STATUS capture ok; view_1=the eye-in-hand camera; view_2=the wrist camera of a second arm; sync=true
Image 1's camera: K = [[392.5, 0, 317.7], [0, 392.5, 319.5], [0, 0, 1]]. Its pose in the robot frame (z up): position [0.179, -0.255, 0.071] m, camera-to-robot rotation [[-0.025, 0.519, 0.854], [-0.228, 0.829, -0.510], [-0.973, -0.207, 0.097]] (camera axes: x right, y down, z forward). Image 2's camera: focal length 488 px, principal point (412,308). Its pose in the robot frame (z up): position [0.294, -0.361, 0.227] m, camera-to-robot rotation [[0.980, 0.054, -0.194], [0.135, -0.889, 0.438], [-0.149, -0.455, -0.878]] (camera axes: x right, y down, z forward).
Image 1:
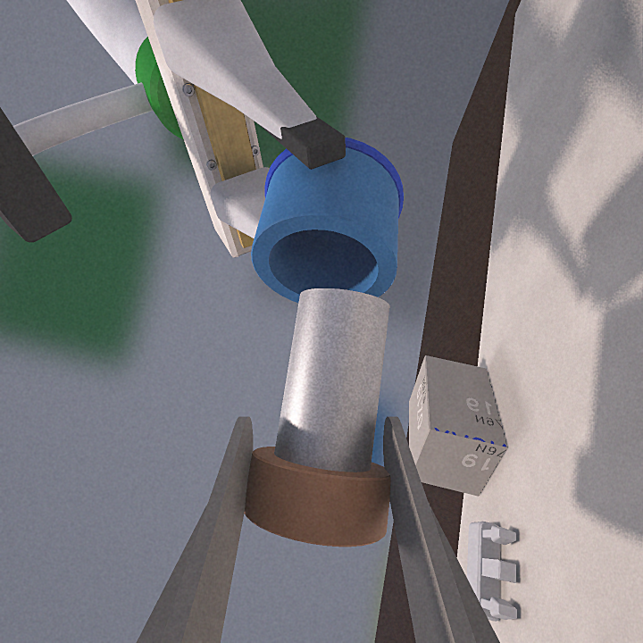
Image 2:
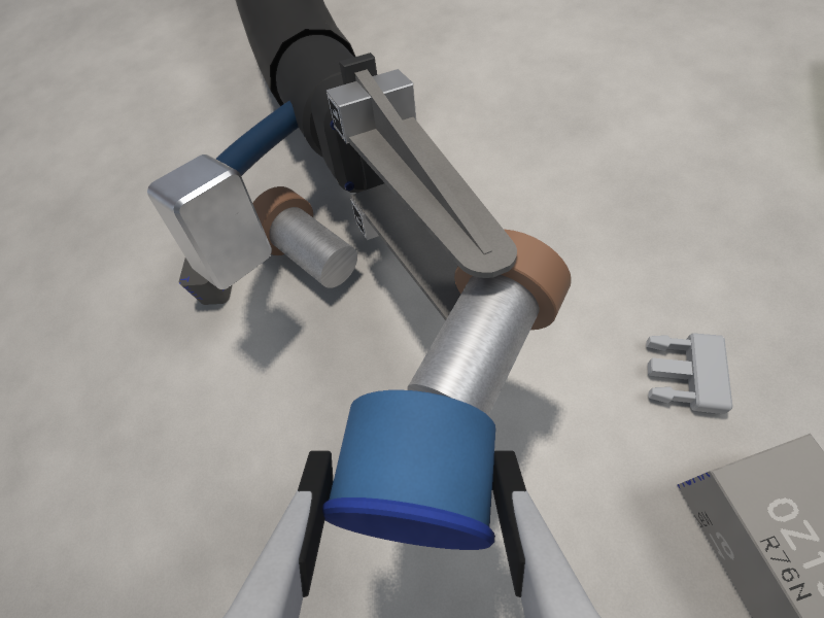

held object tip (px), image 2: (444,408)
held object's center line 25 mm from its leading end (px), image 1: (332,386)
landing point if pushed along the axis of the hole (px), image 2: (441,430)
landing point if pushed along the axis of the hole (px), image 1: (346,282)
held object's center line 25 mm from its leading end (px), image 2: (478,344)
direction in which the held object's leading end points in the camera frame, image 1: [0.15, -0.97, 0.18]
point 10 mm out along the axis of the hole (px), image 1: (318,296)
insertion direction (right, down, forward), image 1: [0.12, -0.85, 0.52]

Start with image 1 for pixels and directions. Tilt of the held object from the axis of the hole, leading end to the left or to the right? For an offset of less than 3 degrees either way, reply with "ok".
ok

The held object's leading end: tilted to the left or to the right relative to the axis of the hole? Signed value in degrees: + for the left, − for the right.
-1

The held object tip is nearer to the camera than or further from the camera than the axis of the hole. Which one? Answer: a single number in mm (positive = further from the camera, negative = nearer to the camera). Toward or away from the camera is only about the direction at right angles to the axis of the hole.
5.0
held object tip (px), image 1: (344,301)
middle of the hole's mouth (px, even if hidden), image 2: (422,419)
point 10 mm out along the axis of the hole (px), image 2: (426,388)
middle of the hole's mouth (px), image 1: (322,269)

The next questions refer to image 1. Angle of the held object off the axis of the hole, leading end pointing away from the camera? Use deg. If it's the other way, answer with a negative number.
-21

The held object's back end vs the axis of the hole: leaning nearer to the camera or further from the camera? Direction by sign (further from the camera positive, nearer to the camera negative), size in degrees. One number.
21
